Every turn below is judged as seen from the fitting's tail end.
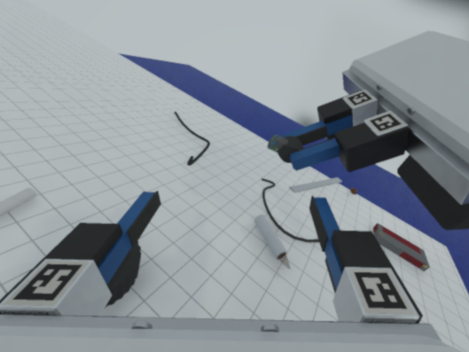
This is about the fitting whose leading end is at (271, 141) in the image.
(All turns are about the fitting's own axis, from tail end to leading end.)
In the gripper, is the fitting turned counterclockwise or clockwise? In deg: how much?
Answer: 8.3° counterclockwise

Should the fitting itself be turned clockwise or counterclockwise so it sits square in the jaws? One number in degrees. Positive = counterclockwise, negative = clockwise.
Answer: -8.3
